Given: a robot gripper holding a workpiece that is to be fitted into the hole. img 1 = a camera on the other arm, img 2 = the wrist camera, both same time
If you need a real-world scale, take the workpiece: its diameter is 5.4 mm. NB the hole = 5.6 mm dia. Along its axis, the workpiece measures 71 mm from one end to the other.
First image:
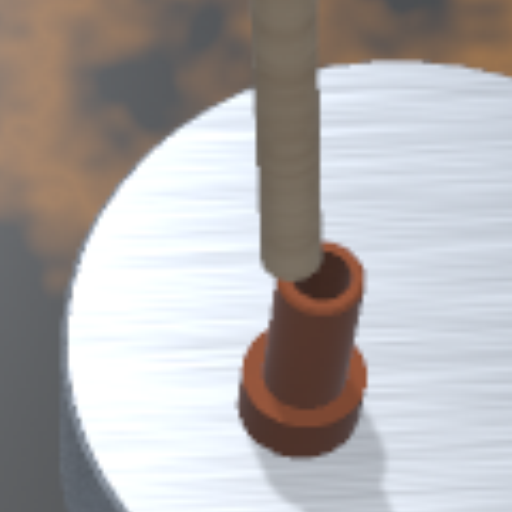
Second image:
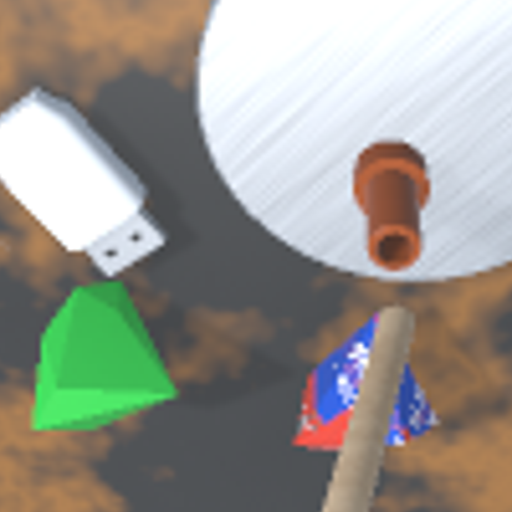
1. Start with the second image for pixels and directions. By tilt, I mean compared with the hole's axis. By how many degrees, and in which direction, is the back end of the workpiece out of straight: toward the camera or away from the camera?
3°, toward the camera

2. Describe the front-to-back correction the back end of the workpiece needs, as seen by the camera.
Leaning away from the camera

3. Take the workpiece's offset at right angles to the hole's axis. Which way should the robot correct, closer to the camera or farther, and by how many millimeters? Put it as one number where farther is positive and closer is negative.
-6.1 mm

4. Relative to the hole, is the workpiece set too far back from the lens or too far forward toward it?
Too far back from the lens, 6.1 mm.
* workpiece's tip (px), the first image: (291, 258)
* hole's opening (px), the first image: (321, 275)
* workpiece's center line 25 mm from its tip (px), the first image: (284, 45)
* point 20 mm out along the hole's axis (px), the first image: (344, 142)
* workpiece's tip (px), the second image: (397, 321)
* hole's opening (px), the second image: (394, 249)
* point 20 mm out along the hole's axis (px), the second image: (399, 331)
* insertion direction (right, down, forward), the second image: [0.06, -0.56, 0.82]
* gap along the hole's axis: 9.6 mm
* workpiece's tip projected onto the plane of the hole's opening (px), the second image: (395, 282)
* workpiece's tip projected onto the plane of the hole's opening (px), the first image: (282, 318)
